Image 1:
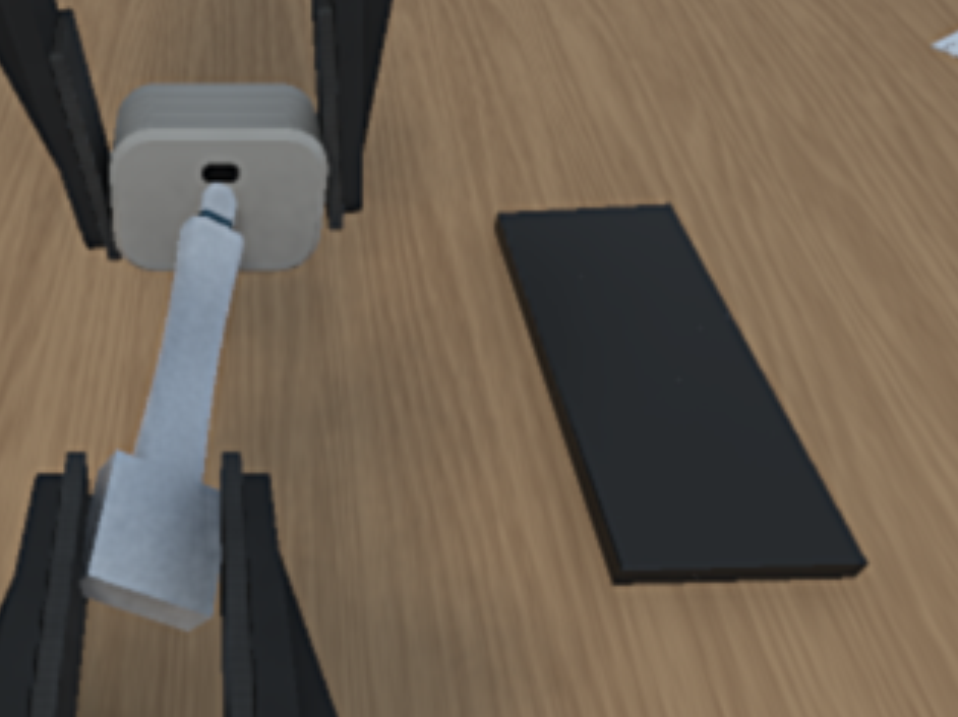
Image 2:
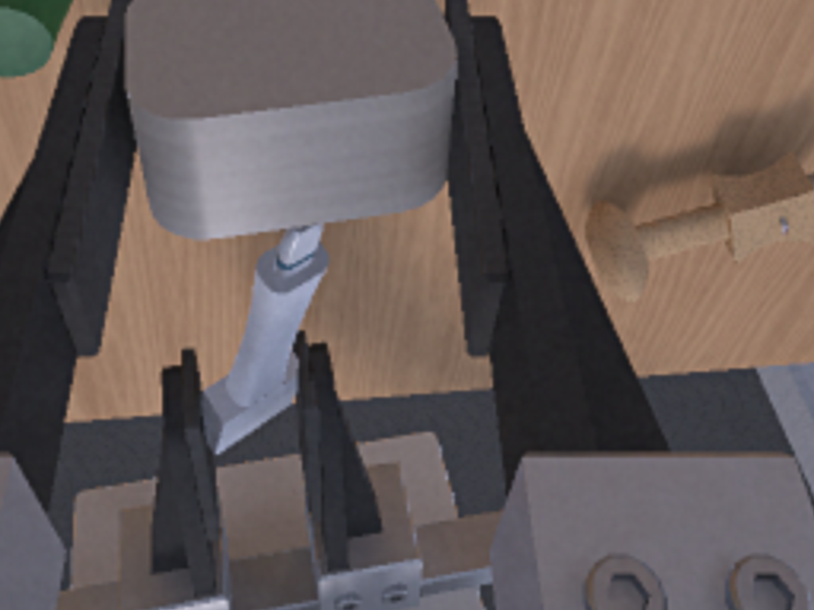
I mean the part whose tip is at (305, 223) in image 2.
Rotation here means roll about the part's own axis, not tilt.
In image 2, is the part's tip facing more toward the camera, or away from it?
Toward
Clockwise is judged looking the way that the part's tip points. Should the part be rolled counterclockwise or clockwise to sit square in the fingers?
Counterclockwise
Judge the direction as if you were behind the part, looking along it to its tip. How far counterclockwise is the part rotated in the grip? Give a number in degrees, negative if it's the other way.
-26
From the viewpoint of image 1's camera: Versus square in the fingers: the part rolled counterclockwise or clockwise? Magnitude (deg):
Clockwise, 26°
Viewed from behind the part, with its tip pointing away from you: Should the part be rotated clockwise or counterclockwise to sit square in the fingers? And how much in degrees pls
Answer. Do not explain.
Counterclockwise, 26°
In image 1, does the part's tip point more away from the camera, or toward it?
Away
